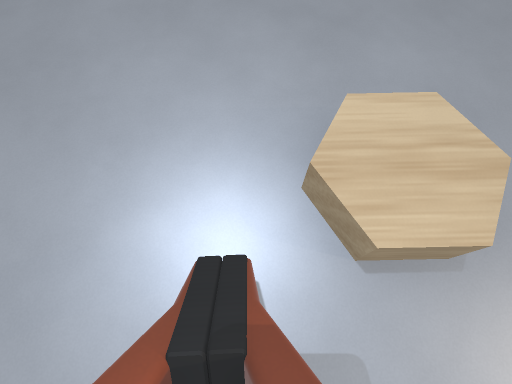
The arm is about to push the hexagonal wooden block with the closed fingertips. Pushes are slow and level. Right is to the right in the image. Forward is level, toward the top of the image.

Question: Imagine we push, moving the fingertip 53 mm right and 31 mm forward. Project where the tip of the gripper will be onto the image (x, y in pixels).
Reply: (374, 187)

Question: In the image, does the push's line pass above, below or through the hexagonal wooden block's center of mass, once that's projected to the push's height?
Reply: Through it

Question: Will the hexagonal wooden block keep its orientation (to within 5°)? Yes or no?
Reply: Yes

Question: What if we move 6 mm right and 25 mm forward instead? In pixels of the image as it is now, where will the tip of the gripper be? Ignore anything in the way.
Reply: (244, 204)

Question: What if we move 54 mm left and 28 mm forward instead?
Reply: (75, 197)

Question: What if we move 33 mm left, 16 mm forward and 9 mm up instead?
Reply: (116, 220)
